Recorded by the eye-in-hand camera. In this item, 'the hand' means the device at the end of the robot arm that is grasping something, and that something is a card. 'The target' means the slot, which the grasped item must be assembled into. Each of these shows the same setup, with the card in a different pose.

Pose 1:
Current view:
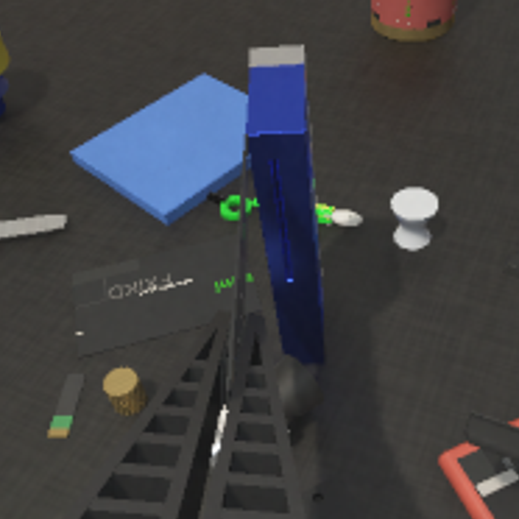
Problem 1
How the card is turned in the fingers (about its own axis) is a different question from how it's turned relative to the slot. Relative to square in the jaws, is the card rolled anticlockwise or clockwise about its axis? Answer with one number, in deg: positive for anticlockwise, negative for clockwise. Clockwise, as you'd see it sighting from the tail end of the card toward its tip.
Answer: 0
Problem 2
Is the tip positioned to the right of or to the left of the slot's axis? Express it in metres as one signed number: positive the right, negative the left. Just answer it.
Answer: -0.0122
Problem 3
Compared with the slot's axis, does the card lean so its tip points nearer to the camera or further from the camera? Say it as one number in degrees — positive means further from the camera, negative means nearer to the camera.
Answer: 0
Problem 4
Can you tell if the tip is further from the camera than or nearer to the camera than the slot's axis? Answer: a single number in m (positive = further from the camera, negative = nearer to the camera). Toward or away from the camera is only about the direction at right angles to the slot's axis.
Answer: -0.0128
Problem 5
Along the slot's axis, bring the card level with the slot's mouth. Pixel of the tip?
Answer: (246, 195)

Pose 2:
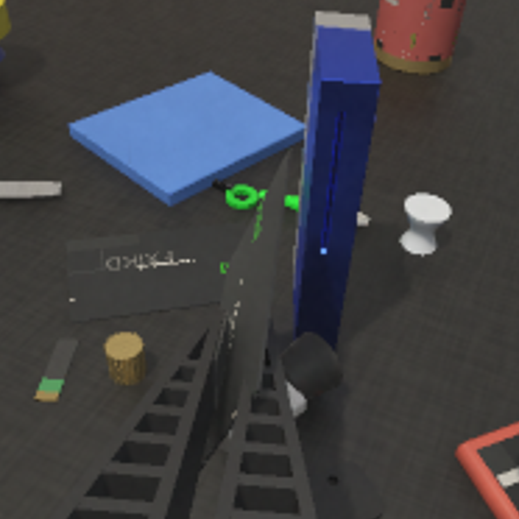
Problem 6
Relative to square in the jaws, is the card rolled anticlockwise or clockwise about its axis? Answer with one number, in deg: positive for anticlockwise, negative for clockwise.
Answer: -20
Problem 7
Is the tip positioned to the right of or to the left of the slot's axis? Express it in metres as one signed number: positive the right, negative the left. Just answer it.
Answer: -0.0244
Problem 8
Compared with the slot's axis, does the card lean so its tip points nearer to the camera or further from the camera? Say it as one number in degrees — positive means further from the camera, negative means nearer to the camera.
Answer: -2
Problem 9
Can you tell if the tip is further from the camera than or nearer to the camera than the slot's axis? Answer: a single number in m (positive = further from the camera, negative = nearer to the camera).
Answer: 0.0010
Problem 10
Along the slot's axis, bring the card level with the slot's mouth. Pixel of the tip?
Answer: (258, 191)

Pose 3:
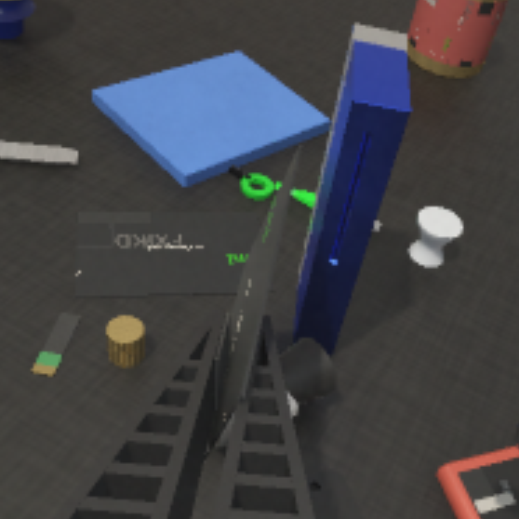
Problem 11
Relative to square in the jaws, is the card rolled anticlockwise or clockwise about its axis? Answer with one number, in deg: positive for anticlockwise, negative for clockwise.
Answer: -17
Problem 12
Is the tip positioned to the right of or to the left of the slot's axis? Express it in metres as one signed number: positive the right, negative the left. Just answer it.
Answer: -0.0250
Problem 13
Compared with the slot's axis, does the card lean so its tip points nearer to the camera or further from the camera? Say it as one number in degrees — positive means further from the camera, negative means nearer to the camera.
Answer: -2
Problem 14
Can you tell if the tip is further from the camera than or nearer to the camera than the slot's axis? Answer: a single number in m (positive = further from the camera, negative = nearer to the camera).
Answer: -0.0040
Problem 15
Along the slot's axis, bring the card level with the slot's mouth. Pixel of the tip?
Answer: (274, 187)

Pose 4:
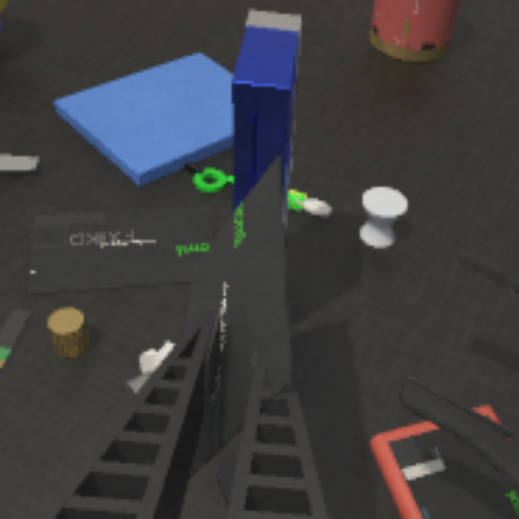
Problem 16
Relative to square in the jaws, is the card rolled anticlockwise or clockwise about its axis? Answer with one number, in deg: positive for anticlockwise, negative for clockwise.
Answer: -30
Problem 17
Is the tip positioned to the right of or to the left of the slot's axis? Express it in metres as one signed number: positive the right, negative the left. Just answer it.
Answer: -0.0046
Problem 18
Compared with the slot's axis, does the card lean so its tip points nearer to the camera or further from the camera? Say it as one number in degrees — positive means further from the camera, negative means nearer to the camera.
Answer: 4
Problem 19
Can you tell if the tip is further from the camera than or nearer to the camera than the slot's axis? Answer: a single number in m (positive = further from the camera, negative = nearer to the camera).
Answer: -0.0014
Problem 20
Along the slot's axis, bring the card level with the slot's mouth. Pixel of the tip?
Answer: (241, 178)

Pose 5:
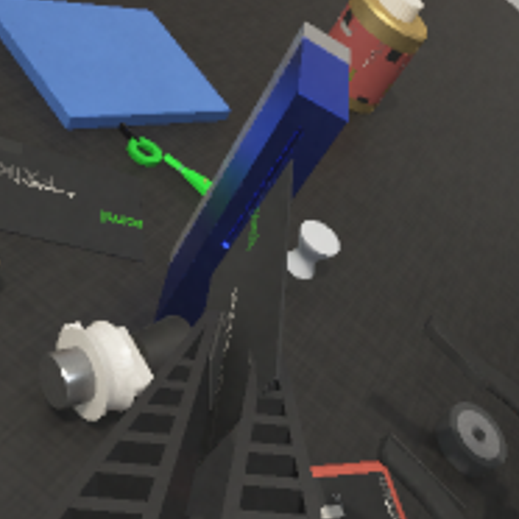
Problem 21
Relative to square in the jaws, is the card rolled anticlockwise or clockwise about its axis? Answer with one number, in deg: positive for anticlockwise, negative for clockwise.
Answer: -27
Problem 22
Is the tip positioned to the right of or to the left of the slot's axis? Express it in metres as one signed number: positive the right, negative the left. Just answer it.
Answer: -0.0020
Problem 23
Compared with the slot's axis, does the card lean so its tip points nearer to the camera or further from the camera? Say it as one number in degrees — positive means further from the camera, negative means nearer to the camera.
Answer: 3
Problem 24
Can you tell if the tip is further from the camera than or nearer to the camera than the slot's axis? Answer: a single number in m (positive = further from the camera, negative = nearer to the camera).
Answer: 0.0044
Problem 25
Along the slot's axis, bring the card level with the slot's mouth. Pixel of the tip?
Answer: (253, 202)

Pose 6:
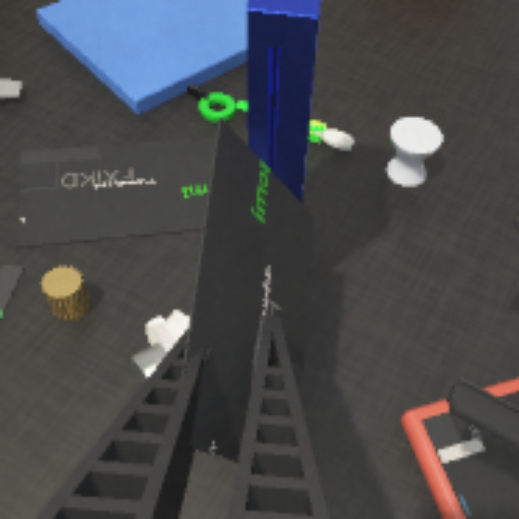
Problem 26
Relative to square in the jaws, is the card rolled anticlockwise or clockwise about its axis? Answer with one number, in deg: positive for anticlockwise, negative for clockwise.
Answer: 31
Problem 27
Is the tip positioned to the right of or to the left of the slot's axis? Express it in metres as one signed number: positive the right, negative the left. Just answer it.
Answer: 0.0016
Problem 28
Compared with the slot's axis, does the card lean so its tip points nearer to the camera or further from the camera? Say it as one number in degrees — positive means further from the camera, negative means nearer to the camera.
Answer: -11
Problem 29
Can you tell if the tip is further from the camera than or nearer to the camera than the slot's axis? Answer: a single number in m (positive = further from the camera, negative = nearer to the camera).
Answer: 0.0093
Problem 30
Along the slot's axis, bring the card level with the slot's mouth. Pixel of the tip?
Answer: (274, 156)

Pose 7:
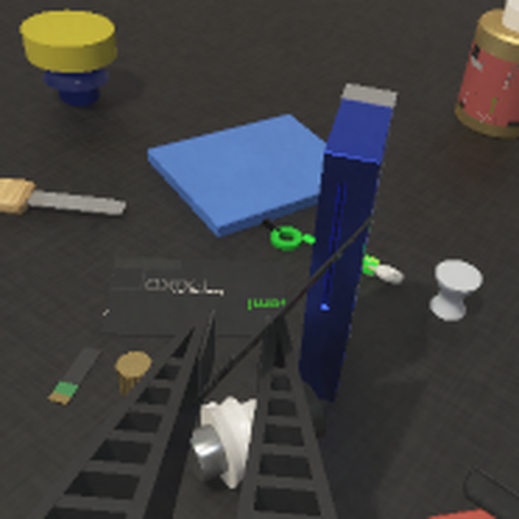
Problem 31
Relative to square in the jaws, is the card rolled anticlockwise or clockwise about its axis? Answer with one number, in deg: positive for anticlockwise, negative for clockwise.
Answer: -29
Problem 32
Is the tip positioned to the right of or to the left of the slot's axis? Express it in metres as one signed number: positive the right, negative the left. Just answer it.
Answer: 0.0018
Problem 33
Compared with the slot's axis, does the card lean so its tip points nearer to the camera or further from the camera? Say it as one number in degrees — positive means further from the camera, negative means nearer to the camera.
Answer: 7
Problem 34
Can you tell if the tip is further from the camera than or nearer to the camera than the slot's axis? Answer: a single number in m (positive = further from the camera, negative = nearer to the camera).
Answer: -0.0066
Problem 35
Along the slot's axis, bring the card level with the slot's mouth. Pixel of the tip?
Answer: (342, 237)

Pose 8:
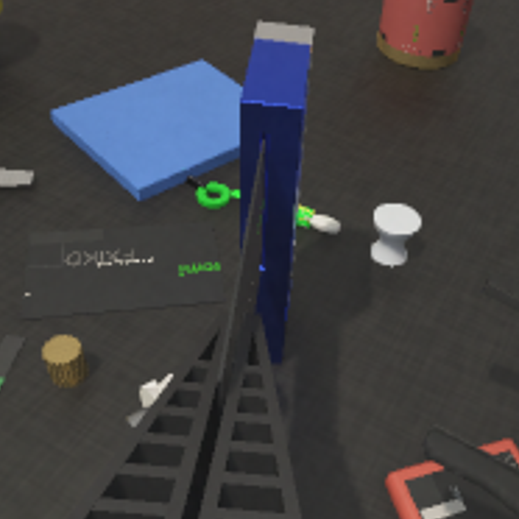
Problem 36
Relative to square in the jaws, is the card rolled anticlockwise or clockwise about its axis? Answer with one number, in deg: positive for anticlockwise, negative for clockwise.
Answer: 0
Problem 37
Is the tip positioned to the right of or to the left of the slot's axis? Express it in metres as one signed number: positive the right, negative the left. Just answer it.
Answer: 0.0000
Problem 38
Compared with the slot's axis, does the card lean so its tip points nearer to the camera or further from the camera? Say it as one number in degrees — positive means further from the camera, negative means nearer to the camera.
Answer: 0
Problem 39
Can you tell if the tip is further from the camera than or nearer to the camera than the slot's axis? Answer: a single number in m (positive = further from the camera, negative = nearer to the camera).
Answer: 0.0000
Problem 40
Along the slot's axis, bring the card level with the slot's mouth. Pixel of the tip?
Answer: (262, 208)
